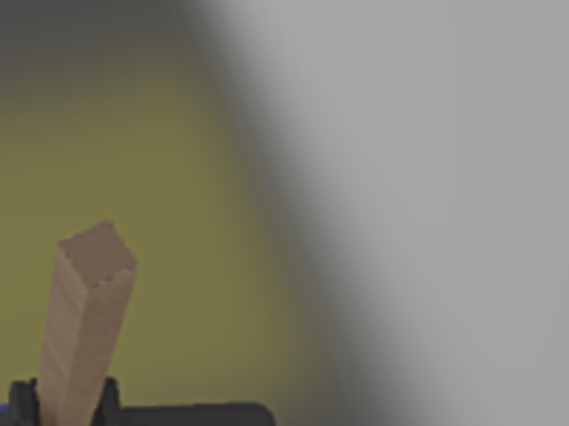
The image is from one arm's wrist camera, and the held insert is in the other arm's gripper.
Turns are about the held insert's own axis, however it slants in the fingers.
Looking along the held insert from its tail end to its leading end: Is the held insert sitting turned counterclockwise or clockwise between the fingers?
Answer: clockwise
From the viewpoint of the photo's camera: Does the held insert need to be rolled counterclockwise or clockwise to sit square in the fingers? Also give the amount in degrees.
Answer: clockwise, 25°
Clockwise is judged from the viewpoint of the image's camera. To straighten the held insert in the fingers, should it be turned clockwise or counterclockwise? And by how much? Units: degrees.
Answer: clockwise, 25°
